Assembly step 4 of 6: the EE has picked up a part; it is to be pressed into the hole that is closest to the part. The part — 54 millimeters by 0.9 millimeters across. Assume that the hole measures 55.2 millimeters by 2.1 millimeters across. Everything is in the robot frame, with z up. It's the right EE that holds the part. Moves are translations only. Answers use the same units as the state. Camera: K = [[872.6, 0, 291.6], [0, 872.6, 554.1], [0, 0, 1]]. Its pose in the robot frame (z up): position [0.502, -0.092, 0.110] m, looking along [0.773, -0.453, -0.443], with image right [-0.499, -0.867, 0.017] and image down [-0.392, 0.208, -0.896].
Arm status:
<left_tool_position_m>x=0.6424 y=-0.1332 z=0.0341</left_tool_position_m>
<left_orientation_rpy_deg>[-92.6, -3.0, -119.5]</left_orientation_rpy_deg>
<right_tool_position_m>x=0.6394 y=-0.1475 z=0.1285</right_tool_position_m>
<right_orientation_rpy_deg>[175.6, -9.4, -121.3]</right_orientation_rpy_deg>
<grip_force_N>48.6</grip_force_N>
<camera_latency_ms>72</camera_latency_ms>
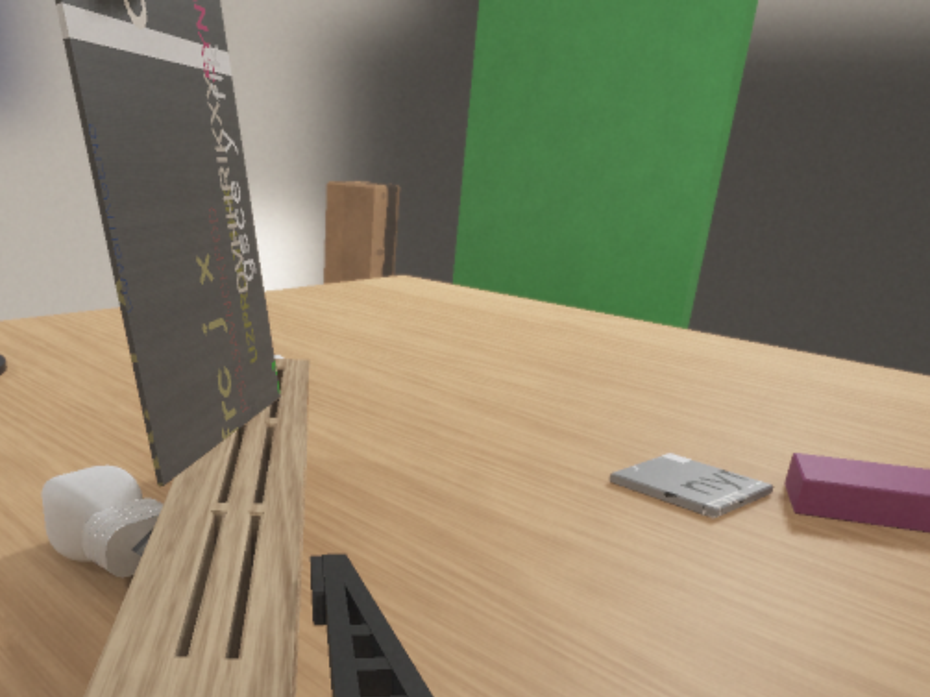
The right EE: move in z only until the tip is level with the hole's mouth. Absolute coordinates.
x=0.6394 y=-0.1475 z=0.1025
